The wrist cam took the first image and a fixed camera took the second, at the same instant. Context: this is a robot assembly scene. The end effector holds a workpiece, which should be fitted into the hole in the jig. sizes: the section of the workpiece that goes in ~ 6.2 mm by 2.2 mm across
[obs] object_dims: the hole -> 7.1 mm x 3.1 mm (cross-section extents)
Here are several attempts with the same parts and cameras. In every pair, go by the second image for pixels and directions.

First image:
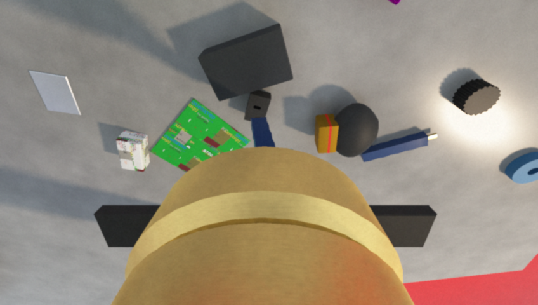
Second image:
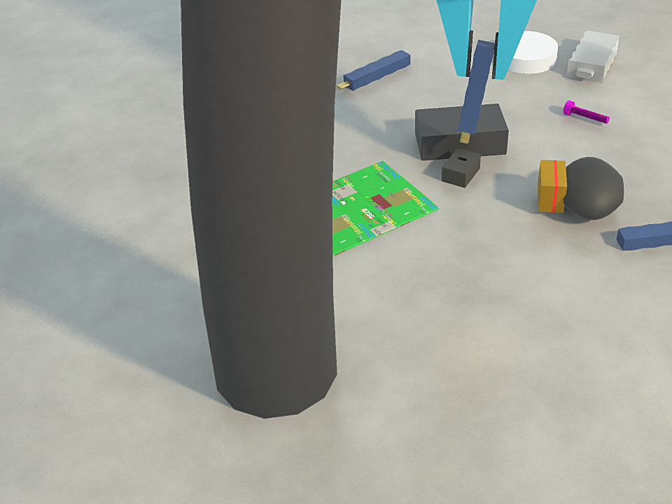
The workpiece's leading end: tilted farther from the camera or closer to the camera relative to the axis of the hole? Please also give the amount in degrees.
6.0° closer
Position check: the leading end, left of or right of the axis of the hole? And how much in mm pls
0.7 mm right
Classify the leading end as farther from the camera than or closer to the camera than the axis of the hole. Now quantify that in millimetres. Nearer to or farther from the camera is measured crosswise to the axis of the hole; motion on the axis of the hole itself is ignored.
1.6 mm closer
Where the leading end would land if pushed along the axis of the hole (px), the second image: [463, 160]

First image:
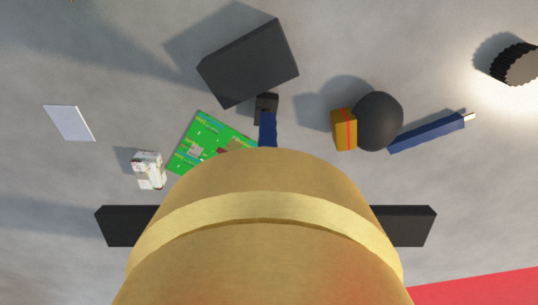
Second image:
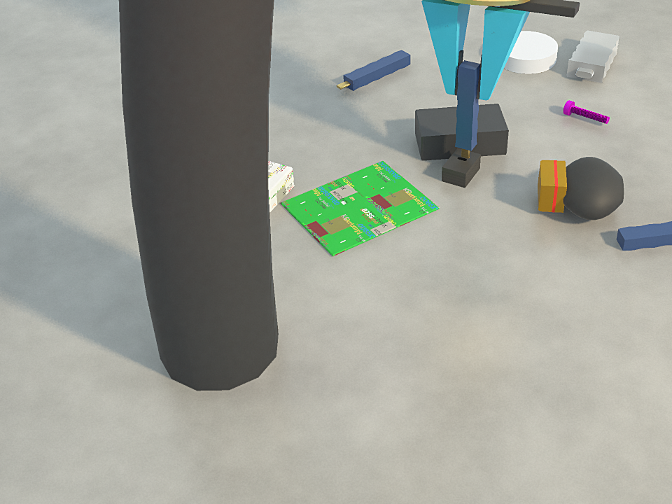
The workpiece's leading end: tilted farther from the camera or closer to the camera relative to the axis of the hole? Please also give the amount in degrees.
0.1° closer
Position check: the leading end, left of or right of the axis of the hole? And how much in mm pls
2.2 mm right
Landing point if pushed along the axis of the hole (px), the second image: [465, 158]

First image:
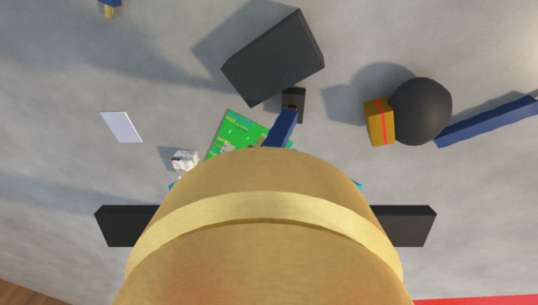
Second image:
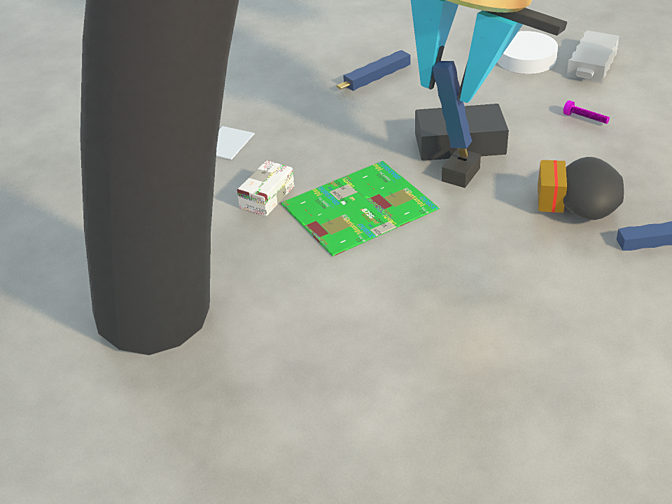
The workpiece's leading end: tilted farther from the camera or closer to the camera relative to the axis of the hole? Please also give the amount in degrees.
1.9° closer
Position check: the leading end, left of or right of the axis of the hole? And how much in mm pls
1.3 mm right
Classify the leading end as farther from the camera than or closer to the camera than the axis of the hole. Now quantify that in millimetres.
0.2 mm closer
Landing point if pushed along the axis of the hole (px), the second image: [463, 159]

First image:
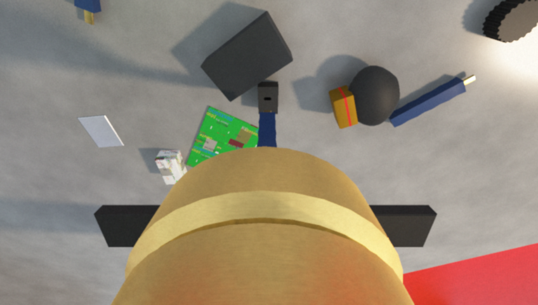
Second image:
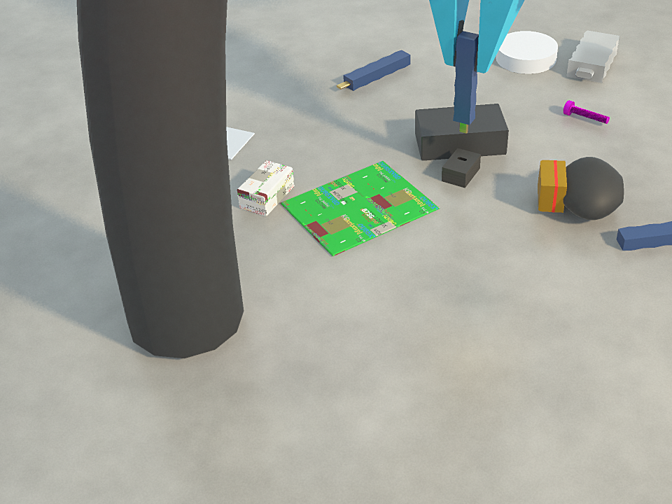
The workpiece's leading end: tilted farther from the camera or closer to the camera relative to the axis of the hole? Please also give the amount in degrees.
0.0°
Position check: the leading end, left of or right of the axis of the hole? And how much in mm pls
0.0 mm
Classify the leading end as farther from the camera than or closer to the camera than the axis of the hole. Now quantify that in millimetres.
0.0 mm
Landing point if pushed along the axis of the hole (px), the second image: [462, 158]

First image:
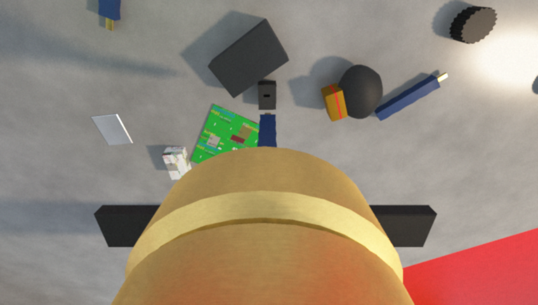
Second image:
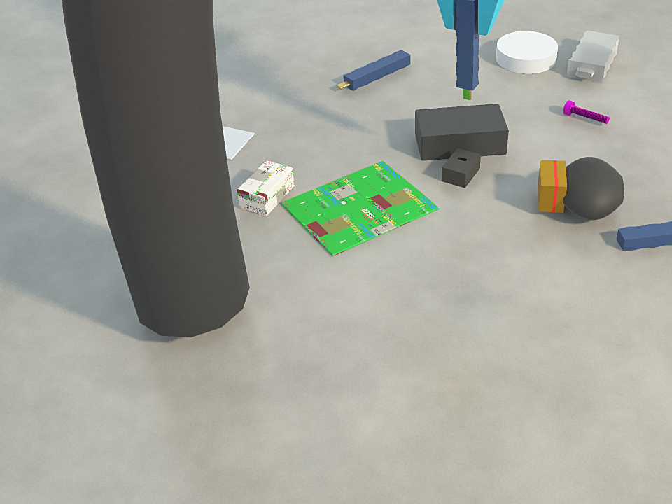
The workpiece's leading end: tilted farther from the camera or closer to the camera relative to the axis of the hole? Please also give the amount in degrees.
0.8° closer
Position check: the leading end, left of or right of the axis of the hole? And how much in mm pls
1.4 mm right
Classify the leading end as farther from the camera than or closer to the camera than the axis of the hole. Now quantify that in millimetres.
3.2 mm farther
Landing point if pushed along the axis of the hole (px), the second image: [464, 156]
